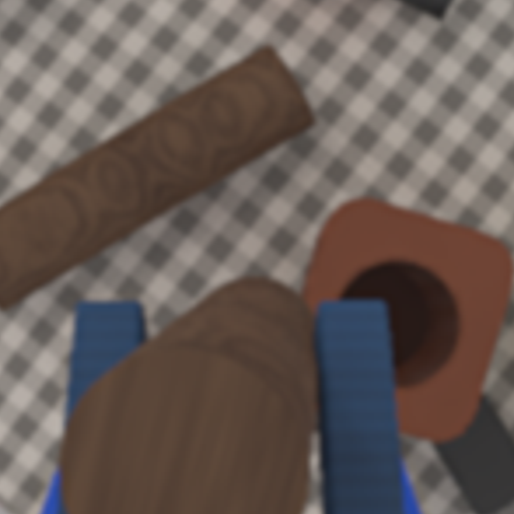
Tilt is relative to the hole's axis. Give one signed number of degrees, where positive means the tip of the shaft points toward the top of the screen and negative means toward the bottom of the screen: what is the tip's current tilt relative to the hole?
5
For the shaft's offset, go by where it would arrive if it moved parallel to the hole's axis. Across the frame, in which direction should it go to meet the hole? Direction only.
right
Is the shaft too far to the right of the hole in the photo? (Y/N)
N
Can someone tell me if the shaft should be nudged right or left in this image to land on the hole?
It should be nudged right.
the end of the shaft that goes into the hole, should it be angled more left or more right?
left
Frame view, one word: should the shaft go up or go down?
up
